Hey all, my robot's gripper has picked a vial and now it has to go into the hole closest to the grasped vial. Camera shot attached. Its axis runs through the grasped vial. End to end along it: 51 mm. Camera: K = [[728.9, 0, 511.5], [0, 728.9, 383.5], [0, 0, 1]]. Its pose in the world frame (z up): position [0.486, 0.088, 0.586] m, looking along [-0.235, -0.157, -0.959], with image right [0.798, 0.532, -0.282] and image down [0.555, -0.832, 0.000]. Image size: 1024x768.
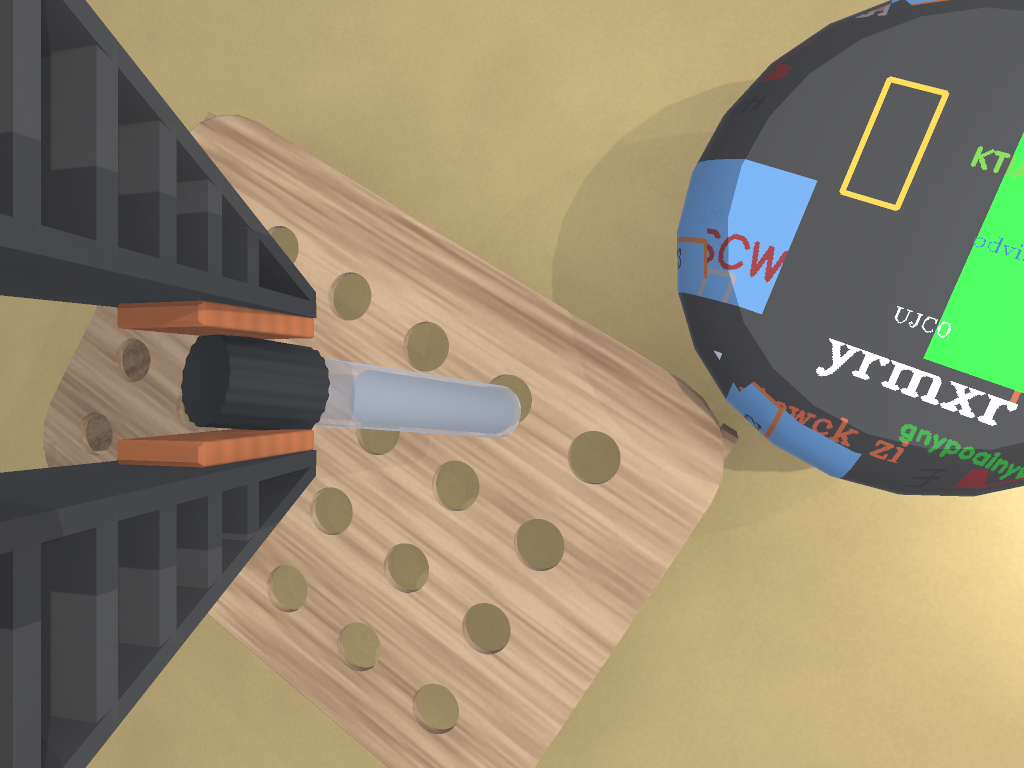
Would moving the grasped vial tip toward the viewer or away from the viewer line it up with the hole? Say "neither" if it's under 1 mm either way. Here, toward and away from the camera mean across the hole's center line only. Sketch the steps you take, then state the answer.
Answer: Tip at (502, 412), hole at (506, 400)
Gap along the axis ≈ 10.8 mm
Pushed straight in, it lands at (520, 409)
Its miss has a component of 12.6 px toward the viewer
Scale that way ≈ 5.36 px/mm
Offset = 12.6 / 5.36 = 2.4 mm
Answer: away
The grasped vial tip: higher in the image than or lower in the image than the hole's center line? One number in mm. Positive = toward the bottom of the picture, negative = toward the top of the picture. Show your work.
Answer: Tip at (502, 412), hole at (506, 400)
Gap along the axis ≈ 10.8 mm
Pushed straight in, it lands at (520, 409)
Its miss has a component of 11.0 px toward the bottom of the picture
Scale that way ≈ 5.59 px/mm
Offset = 11.0 / 5.59 = 2.0 mm
Answer: 2.0
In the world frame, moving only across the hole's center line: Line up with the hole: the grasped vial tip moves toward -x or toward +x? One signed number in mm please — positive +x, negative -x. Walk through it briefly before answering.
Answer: Move toward the bottom of the picture ≈ -2.0 mm, along [0.64, -0.77, 0.00]
Move away from the viewer ≈ 2.4 mm, along [-0.77, -0.64, 0.00]
x: -2.0 × 0.64 + 2.4 × -0.77 = -3.1 mm
Answer: -3.1
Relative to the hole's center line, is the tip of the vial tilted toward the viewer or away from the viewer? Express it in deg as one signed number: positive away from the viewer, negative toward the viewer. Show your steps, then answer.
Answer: Tip at (502, 412)
50 mm back along its center line: (214, 379)
If it were straight, that would be at (353, 431)
The difference has a component of 157.4 px away from the viewer
At about 8.27 px/mm, that's 157.4 / 8.27 = 19.0 mm
Its back end leans asin(19.0 / 50) = 22° that way, so its tip points toward the viewer
Answer: -22
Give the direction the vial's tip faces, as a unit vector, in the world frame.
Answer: [0.38, 0.13, -0.91]
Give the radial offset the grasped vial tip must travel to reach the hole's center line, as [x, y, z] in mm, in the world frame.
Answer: [-3.1, 0.0, 0.0]
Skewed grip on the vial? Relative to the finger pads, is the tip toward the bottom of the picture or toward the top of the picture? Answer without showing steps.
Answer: down
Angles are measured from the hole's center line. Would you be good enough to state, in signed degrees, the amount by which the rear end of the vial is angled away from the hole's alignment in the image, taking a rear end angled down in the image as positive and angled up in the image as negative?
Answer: -8°
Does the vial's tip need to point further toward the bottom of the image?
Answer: No
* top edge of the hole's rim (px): (504, 374)
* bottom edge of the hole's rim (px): (509, 425)
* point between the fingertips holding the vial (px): (278, 383)
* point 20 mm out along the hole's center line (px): (469, 403)
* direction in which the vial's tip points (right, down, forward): [0.64, 0.10, 0.77]
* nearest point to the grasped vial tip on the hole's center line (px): (488, 401)
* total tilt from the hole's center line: 24 deg
